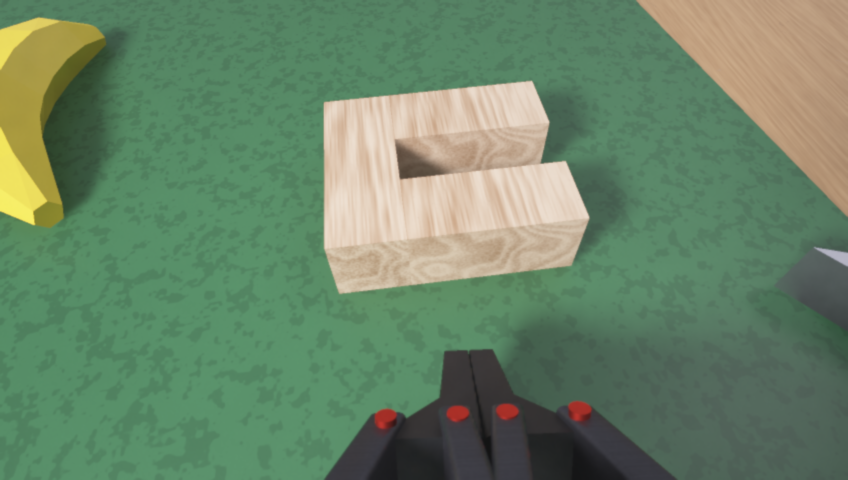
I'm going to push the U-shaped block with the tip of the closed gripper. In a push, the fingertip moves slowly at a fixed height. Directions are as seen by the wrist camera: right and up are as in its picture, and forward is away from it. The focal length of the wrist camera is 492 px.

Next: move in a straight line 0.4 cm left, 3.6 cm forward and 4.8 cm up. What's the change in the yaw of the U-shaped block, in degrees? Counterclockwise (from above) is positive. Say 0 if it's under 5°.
0
